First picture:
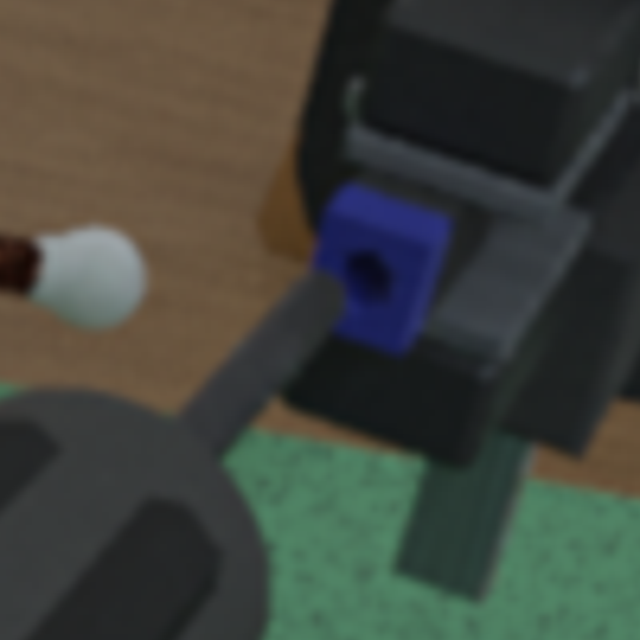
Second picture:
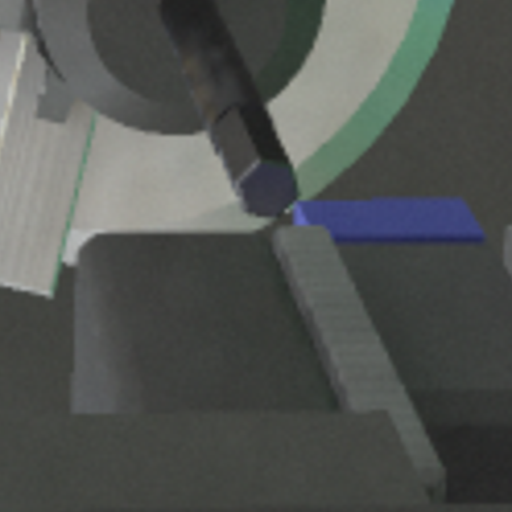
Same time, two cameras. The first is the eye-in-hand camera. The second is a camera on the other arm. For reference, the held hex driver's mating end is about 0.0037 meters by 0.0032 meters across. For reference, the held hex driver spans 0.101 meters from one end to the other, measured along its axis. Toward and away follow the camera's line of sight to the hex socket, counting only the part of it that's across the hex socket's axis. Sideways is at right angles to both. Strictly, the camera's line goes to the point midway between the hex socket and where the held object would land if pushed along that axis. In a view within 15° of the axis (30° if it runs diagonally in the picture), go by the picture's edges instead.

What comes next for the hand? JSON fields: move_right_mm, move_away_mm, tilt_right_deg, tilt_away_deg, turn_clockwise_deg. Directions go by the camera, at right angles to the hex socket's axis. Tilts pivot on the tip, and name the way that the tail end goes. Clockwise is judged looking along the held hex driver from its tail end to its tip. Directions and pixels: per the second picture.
{"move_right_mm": 3.1, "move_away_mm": 1.8, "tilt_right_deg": 0, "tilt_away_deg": 0, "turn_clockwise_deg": 13}
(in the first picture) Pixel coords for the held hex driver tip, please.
[321, 294]
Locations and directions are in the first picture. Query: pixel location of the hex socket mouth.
[364, 282]
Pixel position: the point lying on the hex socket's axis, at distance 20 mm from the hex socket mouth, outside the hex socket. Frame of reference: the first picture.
[274, 390]
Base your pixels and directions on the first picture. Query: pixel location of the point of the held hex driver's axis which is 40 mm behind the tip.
[94, 558]
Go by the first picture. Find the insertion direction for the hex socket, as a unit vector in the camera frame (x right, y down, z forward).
[0.27, -0.34, 0.90]
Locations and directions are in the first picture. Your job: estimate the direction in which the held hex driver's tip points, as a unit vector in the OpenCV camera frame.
[0.27, -0.34, 0.90]
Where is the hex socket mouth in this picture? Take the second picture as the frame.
[374, 270]
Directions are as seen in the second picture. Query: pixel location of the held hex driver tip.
[268, 190]
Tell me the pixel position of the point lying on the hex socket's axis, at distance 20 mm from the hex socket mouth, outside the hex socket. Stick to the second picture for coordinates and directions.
[312, 149]
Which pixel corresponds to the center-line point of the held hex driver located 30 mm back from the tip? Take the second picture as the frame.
[201, 41]
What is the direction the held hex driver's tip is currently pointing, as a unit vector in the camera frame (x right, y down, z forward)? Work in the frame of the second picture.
[0.02, 0.41, -0.91]
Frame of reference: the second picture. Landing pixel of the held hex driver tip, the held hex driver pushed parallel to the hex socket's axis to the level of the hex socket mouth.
[302, 268]
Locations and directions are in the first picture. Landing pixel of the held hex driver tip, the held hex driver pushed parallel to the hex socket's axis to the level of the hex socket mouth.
[374, 233]
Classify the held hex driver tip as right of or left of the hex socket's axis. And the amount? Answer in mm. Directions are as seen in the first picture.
right, 0.7 mm
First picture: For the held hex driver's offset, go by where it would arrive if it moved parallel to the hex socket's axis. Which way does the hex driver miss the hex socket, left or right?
right
